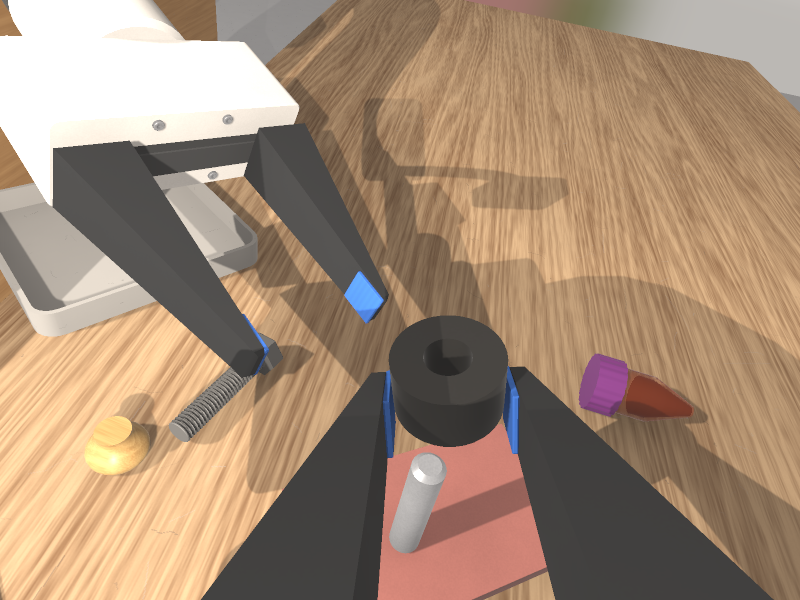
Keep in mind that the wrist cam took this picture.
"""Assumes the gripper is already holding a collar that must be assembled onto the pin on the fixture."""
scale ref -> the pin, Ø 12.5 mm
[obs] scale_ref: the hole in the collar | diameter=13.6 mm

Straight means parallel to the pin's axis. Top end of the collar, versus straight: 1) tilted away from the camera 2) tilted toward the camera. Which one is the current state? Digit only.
2
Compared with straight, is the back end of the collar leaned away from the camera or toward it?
Toward the camera
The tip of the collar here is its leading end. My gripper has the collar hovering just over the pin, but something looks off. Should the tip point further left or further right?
Further left.
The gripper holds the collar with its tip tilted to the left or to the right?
The tip is tilted to the right.
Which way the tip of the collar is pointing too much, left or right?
It points too much to the right.
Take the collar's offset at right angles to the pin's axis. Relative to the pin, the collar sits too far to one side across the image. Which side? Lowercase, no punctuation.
left
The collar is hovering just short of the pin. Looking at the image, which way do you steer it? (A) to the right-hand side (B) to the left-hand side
A
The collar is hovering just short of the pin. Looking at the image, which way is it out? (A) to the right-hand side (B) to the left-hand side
B
